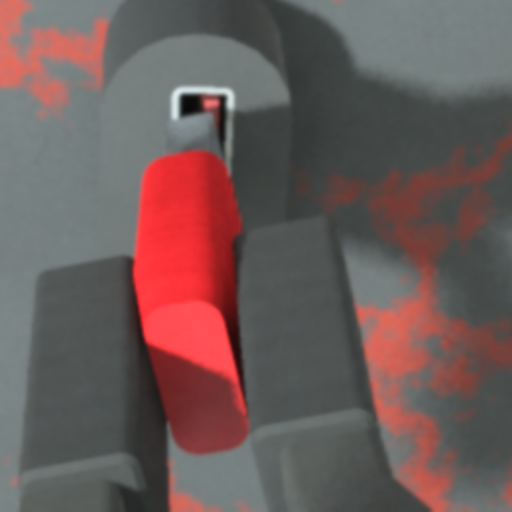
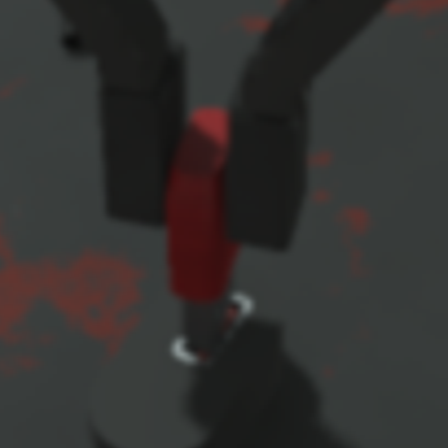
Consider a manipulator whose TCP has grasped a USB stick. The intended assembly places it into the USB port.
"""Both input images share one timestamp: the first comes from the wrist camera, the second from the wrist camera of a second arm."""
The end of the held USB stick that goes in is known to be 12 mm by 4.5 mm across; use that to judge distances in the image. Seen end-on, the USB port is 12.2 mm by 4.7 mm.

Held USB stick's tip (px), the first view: (202, 170)
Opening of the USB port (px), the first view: (201, 147)
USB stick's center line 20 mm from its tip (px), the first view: (199, 283)
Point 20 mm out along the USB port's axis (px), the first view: (209, 272)
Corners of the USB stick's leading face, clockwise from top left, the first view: (165, 119), (211, 110), (238, 220), (192, 229)
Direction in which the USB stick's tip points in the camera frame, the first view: [0.04, -0.34, 0.94]
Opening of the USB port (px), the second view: (212, 327)
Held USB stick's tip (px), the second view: (209, 321)
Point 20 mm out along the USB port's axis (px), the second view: (211, 234)
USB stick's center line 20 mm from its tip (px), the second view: (207, 217)
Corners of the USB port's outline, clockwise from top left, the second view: (218, 291), (247, 304), (206, 363), (176, 350)
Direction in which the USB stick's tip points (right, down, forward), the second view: [0.03, 0.81, 0.58]
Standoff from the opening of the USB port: 2.5 mm
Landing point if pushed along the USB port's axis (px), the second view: (209, 332)
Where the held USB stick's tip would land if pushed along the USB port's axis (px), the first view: (201, 156)
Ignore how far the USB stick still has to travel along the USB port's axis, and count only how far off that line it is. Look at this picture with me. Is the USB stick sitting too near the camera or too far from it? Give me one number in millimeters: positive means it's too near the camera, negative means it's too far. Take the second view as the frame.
+0.9 mm
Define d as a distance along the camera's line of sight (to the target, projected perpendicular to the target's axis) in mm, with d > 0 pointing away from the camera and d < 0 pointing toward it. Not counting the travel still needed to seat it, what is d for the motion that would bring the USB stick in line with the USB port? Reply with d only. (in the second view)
0.9
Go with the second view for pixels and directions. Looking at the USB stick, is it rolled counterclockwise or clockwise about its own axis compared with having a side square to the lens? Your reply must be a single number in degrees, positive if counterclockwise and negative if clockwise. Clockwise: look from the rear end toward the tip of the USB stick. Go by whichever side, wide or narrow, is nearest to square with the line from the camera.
-15
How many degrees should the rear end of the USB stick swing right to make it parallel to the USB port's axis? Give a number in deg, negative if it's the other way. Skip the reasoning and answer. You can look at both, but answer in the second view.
0
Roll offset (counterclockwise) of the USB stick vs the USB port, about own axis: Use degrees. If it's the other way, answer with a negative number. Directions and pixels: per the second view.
14
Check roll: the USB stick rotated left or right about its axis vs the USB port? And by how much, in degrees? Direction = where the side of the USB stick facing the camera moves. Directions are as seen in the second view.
14 degrees right
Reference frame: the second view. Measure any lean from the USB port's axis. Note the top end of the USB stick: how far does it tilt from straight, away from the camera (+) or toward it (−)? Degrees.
5°
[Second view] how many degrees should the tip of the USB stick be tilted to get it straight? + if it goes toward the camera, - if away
-5°
